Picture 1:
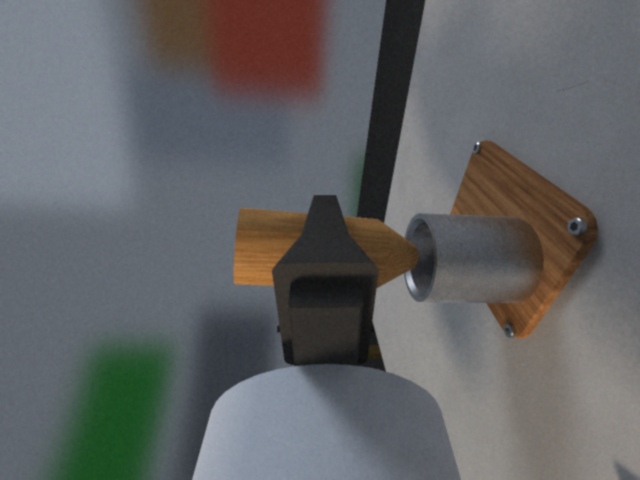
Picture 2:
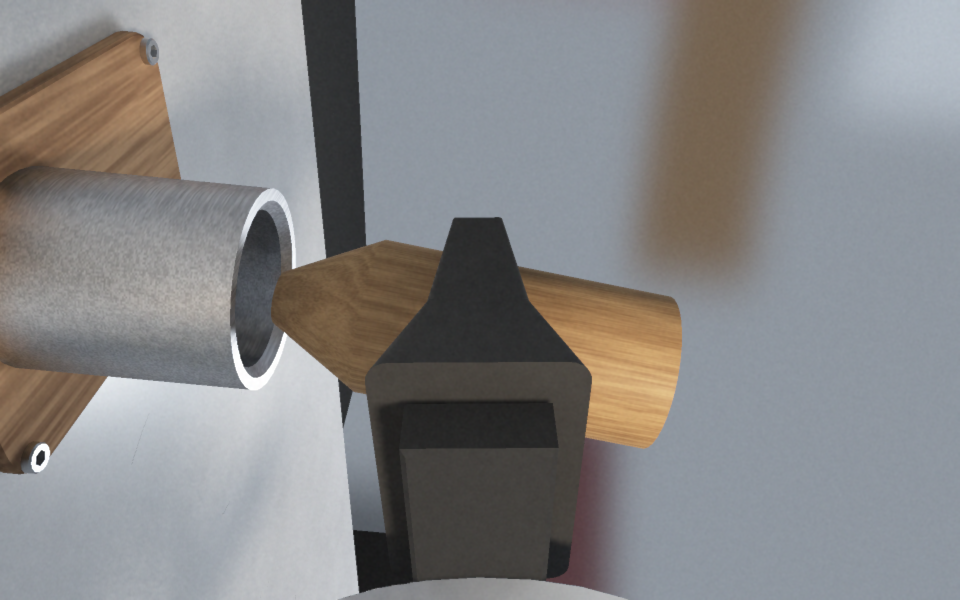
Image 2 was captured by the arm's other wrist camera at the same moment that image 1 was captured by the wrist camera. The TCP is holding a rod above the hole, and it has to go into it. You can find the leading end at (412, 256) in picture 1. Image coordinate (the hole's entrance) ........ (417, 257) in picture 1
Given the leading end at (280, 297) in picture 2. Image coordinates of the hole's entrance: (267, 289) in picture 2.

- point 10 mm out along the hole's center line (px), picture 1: (396, 256)
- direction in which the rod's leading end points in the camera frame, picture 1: [0.98, 0.07, 0.19]
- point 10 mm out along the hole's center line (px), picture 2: (317, 294)
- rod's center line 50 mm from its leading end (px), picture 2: (523, 345)
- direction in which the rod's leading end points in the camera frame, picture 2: [-0.98, -0.20, -0.02]
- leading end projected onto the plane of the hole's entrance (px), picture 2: (266, 296)
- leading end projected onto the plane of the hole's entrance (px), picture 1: (418, 256)
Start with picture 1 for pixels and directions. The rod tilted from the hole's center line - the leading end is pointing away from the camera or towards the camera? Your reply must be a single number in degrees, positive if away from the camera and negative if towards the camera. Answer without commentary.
+5.5
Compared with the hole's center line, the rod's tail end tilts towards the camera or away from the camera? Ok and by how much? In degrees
towards, 5.5 degrees
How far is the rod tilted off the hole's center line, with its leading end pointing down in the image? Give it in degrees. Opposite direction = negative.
+1.9
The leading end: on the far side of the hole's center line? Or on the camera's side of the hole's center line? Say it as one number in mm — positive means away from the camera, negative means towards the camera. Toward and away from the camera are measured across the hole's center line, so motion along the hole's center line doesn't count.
-1.4
